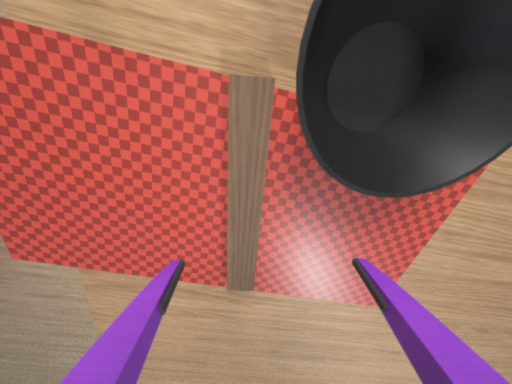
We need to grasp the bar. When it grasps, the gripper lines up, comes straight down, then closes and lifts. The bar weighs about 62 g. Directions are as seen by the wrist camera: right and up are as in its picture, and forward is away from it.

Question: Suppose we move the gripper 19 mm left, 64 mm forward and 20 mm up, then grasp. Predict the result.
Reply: The fingers miss it, and close on air.

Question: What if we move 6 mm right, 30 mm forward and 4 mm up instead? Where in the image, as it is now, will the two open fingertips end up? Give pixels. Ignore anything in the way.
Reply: (207, 241) and (339, 240)

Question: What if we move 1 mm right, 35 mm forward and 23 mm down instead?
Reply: (202, 274) and (330, 272)

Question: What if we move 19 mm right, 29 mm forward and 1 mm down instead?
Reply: (223, 248) and (356, 247)

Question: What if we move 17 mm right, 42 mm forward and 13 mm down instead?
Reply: (223, 258) and (345, 257)

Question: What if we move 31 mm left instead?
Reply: (135, 261) and (302, 260)

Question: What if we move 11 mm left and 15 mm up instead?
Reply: (167, 237) and (334, 236)

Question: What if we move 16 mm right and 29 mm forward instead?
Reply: (219, 247) and (352, 246)
